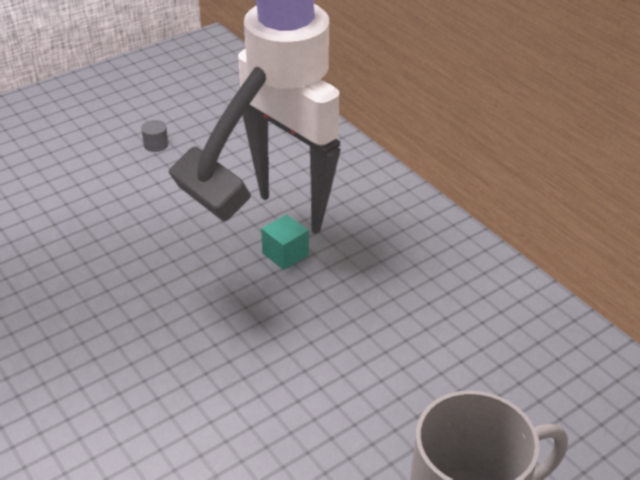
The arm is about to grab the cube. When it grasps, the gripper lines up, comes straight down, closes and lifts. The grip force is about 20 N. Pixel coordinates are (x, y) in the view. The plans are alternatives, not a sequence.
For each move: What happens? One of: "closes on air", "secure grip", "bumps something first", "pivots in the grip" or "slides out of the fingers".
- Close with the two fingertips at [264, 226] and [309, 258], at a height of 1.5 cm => secure grip
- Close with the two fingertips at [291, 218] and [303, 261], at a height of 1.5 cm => slides out of the fingers
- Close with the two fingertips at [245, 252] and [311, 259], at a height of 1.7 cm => slides out of the fingers
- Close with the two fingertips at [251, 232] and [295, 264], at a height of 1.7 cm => secure grip
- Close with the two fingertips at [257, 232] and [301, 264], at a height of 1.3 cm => secure grip
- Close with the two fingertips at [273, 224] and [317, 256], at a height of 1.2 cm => secure grip
